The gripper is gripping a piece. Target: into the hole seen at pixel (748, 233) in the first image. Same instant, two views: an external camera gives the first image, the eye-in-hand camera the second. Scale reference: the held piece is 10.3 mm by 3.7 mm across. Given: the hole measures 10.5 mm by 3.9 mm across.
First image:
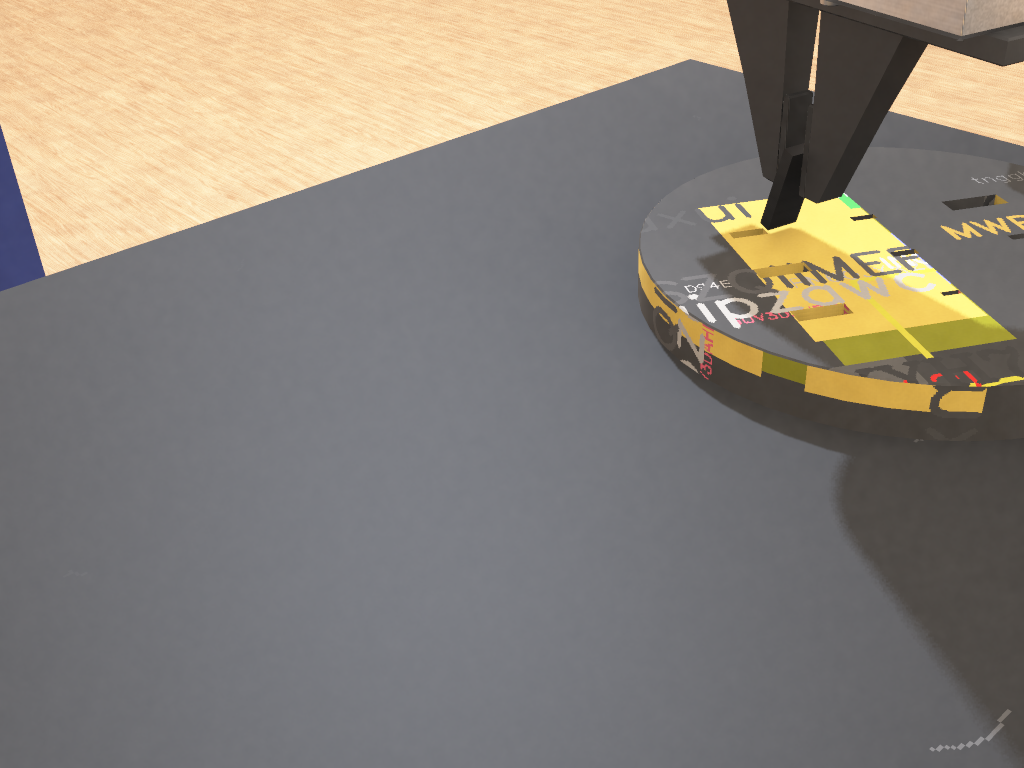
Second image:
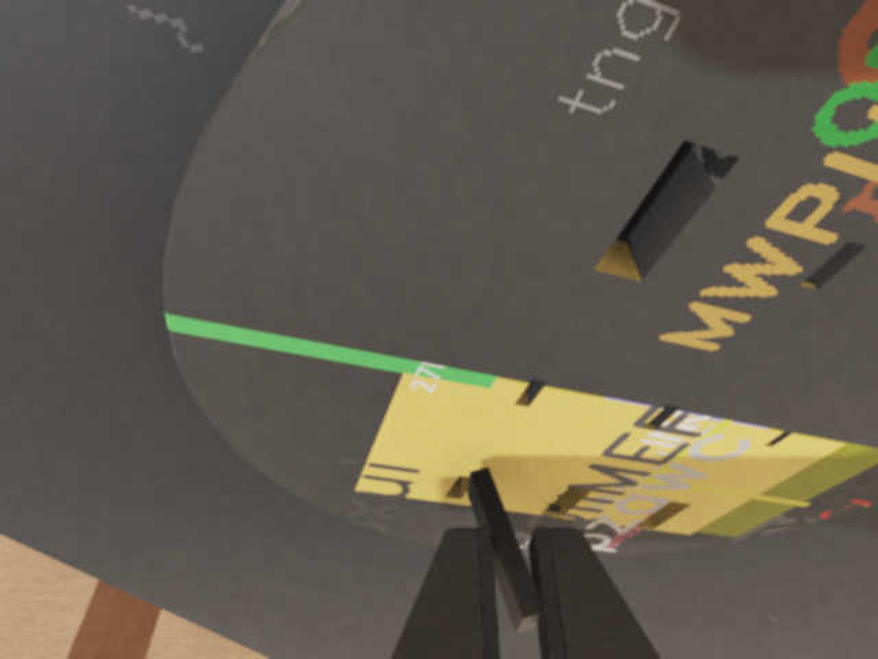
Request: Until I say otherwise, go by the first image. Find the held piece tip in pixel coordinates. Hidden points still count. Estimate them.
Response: [778, 222]
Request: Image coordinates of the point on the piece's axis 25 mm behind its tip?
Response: [802, 150]
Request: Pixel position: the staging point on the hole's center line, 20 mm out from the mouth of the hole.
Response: [753, 167]
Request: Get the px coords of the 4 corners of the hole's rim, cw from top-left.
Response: [728, 232], [763, 228], [768, 233], [733, 238]
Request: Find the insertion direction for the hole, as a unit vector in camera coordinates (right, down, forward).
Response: [0.05, 0.84, 0.54]
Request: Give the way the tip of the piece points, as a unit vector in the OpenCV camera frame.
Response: [-0.09, 0.68, 0.73]
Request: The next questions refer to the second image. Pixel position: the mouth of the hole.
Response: [460, 487]
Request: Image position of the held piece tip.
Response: [477, 481]
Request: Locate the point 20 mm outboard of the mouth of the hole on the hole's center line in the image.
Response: [463, 590]
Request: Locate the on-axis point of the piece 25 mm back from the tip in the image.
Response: [528, 618]
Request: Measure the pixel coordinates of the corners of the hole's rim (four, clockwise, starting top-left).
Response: [459, 475], [477, 478], [461, 499], [443, 497]
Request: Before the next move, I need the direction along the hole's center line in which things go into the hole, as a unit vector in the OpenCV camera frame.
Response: [0.00, -0.74, 0.67]
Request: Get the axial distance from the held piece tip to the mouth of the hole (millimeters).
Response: 2.5 mm
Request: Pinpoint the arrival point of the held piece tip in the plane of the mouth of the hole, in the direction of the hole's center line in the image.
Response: [477, 469]
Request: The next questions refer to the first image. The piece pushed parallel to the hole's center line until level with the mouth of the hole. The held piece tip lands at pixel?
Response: [777, 230]
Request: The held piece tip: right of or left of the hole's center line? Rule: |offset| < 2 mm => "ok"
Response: Right
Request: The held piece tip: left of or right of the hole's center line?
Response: Right
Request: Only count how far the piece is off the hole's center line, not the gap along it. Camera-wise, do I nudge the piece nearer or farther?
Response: nearer
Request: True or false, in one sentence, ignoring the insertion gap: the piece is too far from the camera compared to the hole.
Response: True, it is too far from the camera.
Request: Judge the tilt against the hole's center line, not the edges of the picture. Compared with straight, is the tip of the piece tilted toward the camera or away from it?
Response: The tip is tilted 13° away from the camera.
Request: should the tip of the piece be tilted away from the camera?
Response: no
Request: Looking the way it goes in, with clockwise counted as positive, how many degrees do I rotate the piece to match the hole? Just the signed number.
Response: +17
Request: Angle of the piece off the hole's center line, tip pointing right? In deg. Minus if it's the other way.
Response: -11
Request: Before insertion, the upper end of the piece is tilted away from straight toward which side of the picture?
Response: Right
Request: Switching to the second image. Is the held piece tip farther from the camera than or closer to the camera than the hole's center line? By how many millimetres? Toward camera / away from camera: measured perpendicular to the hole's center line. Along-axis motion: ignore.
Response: Closer, 7.9 mm
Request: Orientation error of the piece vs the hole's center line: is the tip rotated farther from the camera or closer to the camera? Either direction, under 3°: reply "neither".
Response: neither
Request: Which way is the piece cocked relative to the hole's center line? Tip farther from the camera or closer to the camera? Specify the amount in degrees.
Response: Closer, 1°
